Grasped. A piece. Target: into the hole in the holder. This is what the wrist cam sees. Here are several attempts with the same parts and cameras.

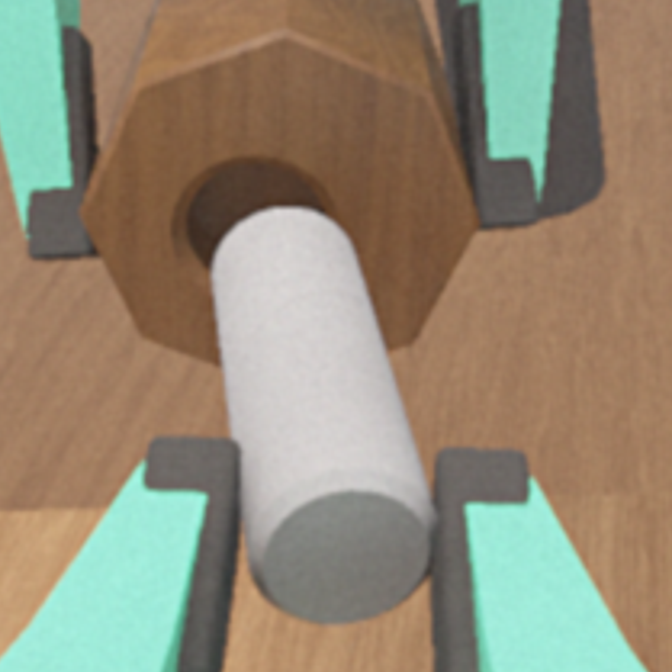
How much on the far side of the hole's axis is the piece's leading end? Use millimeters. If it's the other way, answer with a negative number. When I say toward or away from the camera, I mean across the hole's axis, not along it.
-0.5

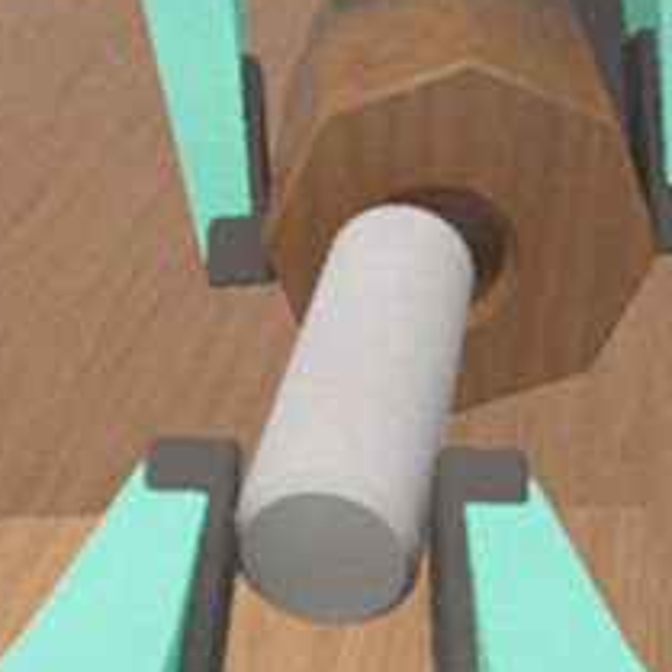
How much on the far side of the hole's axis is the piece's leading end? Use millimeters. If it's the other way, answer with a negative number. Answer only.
-3.5

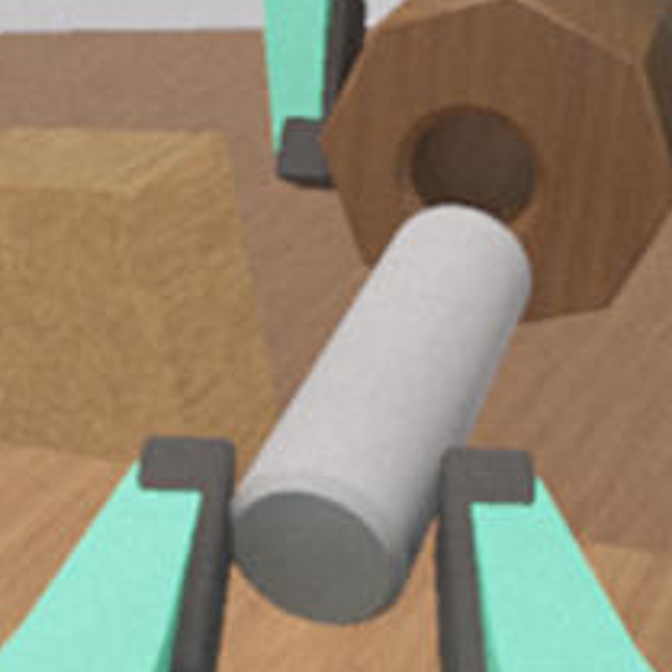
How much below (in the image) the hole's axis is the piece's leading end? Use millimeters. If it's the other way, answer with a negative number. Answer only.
0.4

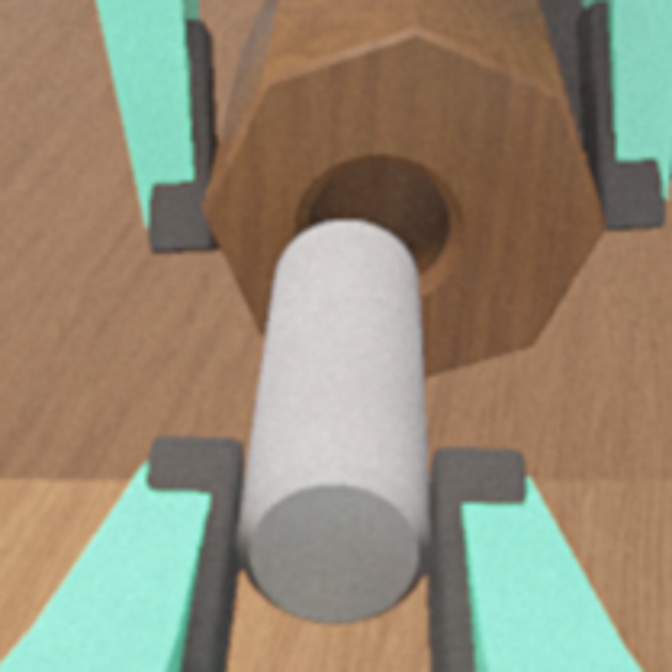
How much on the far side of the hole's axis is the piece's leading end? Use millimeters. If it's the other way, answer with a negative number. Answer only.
3.0

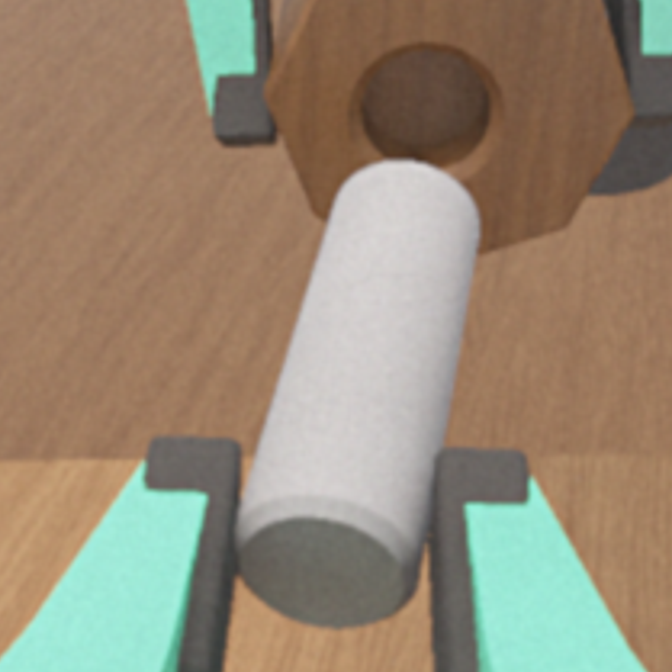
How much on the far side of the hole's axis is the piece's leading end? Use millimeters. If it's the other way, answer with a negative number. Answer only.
0.3

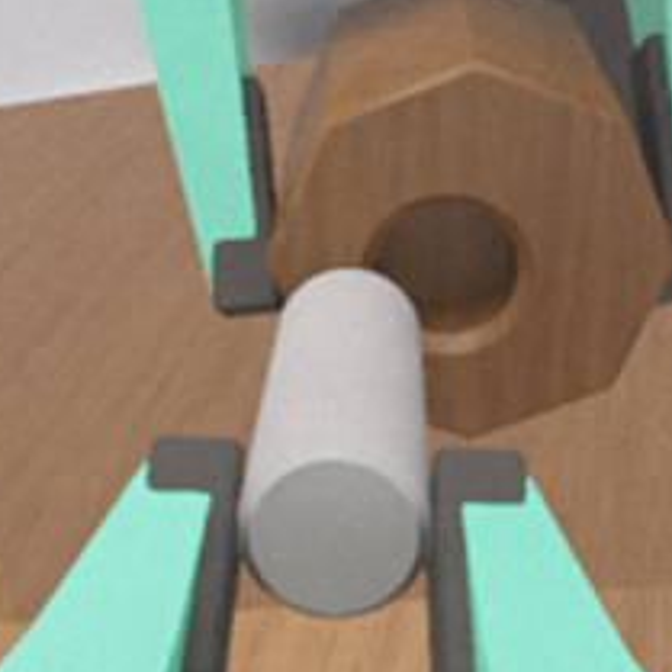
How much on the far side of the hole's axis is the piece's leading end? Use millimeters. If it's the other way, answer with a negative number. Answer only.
6.4

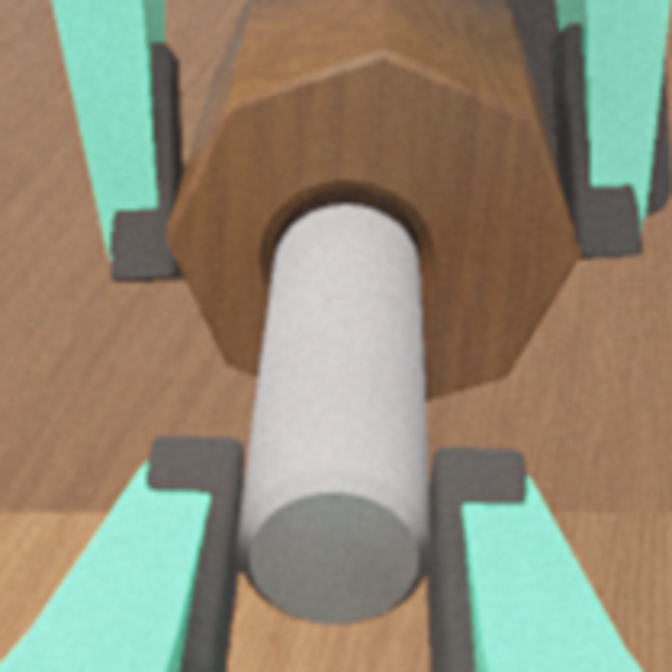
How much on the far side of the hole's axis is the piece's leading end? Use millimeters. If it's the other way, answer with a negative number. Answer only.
0.0
